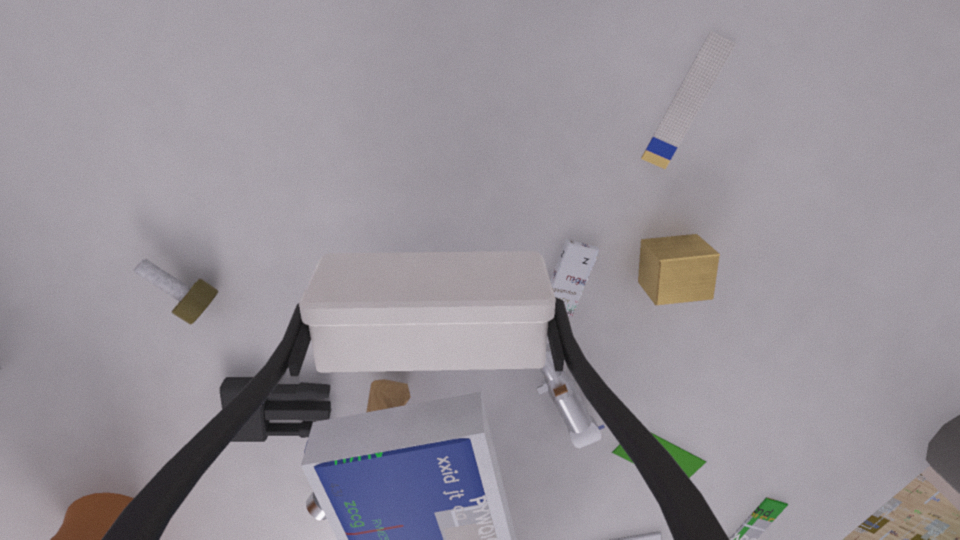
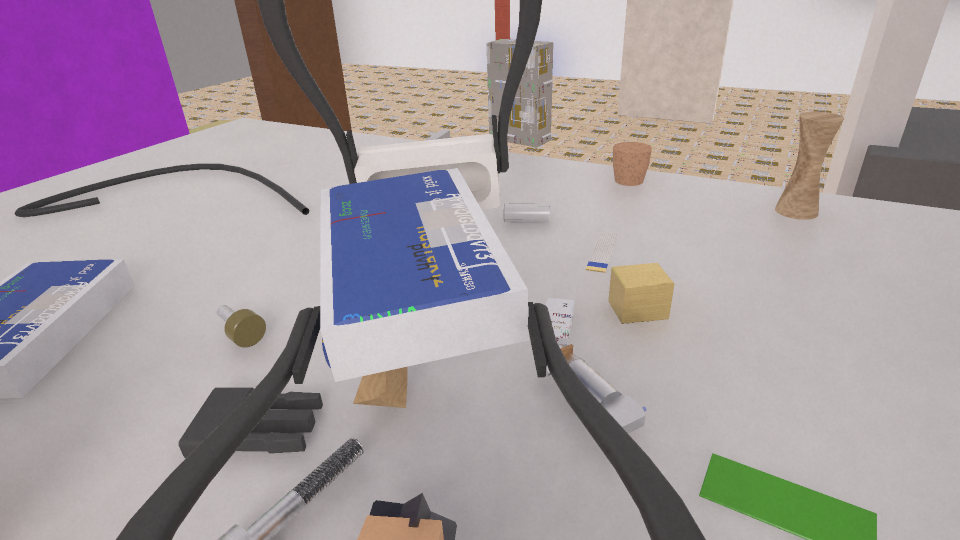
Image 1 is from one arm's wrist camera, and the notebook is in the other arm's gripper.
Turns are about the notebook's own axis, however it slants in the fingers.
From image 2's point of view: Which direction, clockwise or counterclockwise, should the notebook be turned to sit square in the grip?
clockwise

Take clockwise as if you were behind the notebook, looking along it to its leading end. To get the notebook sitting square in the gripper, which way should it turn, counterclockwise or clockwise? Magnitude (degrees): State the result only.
5 degrees clockwise

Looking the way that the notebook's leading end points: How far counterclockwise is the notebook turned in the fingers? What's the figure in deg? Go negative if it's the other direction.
5
